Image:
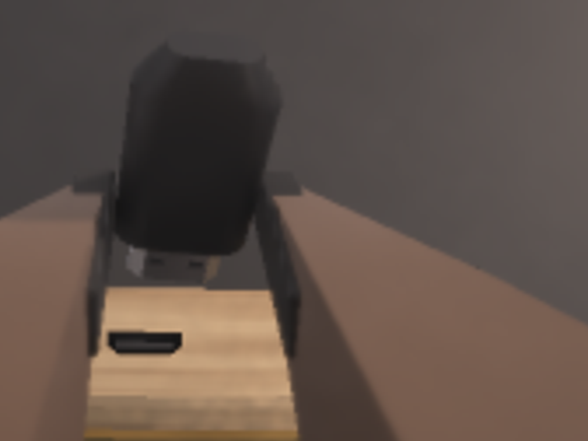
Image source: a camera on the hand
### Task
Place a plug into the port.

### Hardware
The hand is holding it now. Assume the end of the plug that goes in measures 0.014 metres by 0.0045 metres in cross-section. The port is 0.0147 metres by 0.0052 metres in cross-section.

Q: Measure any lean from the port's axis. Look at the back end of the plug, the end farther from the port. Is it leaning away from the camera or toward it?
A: Away
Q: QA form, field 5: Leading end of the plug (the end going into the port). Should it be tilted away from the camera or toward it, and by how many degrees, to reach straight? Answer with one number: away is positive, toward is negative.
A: 9.6°
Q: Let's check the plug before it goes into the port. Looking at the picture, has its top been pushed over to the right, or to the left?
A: Right
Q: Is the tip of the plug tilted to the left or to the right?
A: The tip is tilted to the left.
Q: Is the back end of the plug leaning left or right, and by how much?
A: Right, 6.4°
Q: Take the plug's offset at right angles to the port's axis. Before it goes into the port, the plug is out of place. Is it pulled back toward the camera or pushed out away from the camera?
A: Pulled back
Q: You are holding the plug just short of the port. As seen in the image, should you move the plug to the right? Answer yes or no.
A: No
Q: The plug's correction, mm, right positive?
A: -5 mm
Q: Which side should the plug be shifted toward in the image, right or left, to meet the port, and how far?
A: Left, 5 mm
